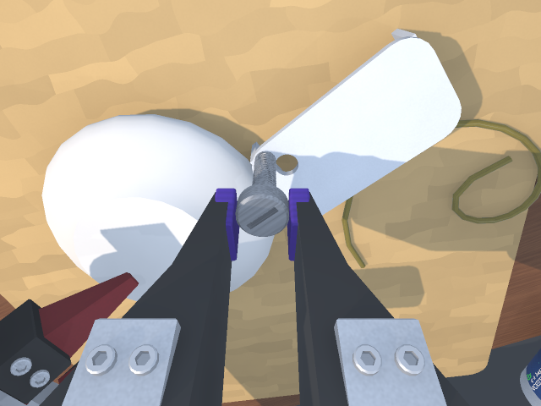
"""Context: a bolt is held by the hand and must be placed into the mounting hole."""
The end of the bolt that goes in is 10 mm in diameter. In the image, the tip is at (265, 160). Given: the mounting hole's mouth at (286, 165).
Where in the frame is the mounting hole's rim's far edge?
(286, 175)
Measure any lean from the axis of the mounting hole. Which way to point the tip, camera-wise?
Away from the camera.
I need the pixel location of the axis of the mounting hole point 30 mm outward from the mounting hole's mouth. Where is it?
(290, 200)
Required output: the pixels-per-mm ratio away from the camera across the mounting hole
1.9
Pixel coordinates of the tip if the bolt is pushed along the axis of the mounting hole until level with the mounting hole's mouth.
(265, 160)
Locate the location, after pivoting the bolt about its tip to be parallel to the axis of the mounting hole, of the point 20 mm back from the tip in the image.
(264, 182)
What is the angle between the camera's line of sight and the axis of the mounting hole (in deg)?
27
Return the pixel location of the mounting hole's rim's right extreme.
(298, 164)
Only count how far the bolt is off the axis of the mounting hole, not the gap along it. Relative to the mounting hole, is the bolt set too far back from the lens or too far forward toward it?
Too far forward toward the lens, 3 mm.
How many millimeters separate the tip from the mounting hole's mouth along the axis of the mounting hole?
0 mm
